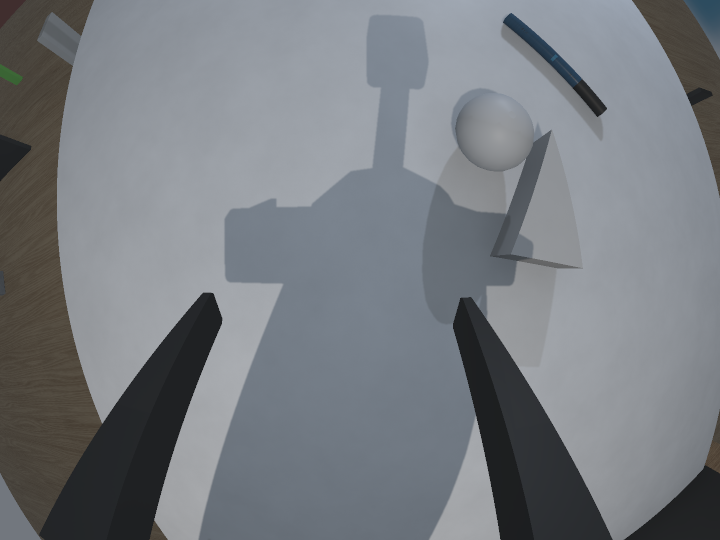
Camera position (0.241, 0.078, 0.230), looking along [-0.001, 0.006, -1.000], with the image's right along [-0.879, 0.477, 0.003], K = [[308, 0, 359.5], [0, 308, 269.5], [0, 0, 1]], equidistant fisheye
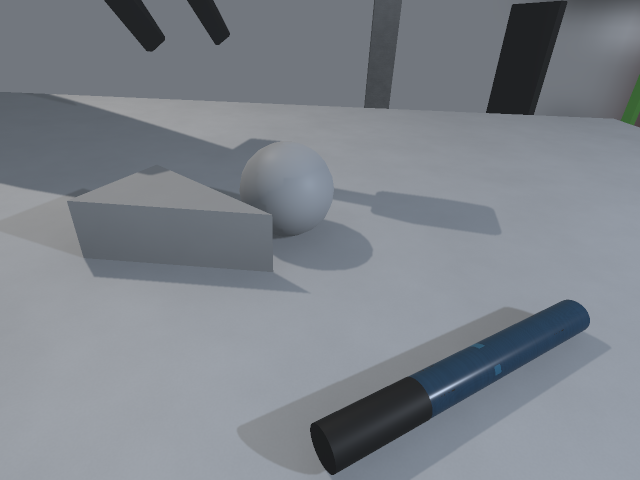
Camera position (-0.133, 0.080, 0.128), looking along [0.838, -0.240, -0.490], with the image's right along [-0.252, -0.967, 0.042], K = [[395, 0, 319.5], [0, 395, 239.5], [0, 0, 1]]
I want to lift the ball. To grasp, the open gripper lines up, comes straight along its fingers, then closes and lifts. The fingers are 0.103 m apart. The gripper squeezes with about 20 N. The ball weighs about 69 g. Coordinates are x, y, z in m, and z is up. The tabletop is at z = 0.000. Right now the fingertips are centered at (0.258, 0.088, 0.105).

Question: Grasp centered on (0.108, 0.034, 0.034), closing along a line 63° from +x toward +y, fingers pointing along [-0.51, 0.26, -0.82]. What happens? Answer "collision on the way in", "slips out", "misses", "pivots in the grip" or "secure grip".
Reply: secure grip
